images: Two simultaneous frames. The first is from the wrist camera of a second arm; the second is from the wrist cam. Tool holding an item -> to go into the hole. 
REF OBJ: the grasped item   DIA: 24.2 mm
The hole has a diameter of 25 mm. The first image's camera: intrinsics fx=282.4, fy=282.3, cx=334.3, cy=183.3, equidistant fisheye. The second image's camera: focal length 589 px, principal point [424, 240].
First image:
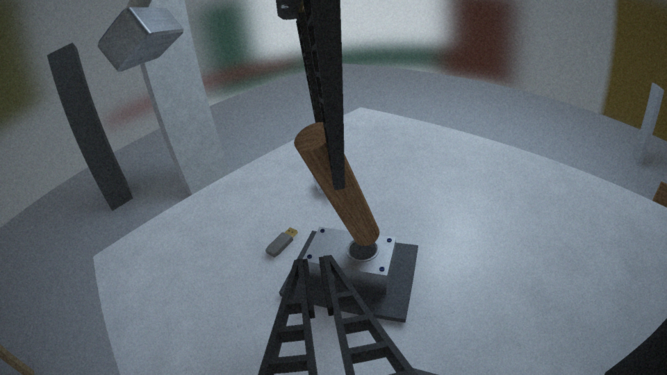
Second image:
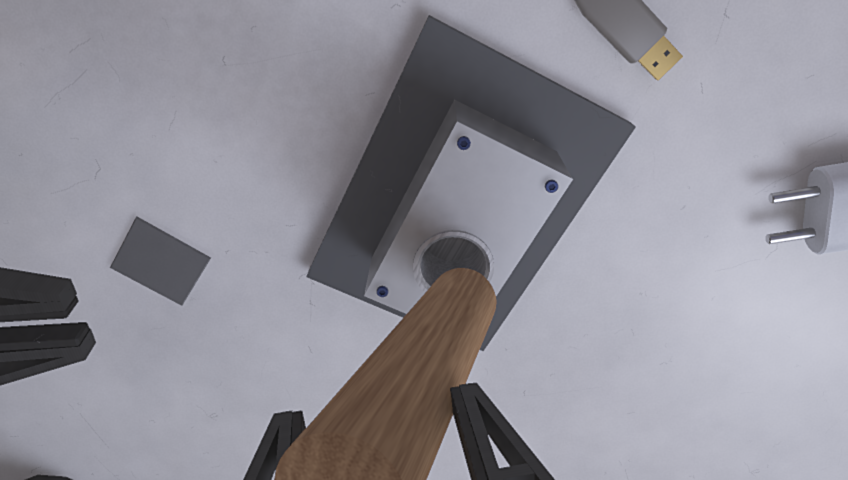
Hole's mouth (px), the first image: [362, 248]

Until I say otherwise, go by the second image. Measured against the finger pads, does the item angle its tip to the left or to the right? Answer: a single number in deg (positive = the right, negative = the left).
21

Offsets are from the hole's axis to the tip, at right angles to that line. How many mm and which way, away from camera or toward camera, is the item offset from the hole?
5.2 mm away from the camera.

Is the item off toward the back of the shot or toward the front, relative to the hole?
Toward the back
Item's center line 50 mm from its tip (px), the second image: [432, 350]
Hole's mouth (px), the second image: [453, 268]
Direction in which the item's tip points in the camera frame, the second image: [0.24, -0.18, 0.96]
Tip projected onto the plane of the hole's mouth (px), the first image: [366, 245]

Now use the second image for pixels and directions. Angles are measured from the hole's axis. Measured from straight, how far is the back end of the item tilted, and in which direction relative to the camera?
17°, toward the camera

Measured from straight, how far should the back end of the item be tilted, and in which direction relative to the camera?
17°, away from the camera
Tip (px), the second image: [462, 300]
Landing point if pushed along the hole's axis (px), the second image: [461, 279]
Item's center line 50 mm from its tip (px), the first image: [349, 202]
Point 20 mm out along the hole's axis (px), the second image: [454, 296]
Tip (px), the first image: [366, 233]

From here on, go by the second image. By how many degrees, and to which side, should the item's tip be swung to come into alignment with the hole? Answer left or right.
11 degrees, left

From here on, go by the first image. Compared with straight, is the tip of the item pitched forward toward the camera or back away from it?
The tip is pitched back away from the camera.
